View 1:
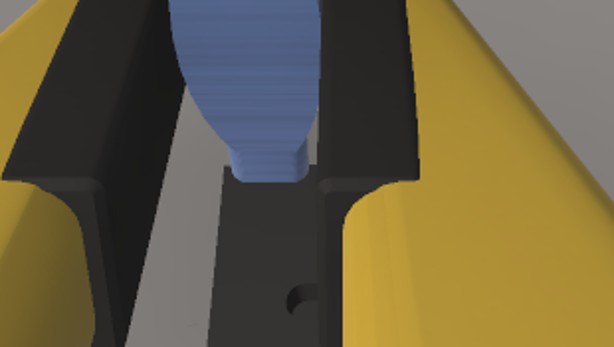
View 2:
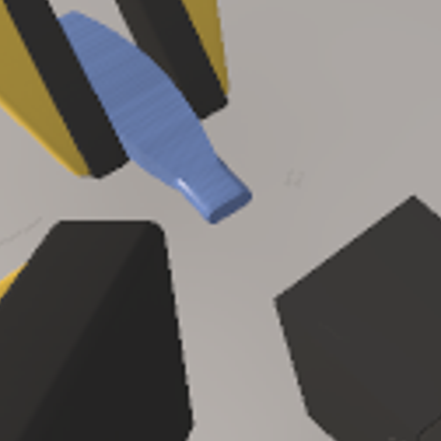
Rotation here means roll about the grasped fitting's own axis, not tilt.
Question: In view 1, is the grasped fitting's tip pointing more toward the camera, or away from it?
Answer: away
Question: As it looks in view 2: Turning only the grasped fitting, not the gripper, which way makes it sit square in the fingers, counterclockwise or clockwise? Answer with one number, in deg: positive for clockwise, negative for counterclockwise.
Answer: 0
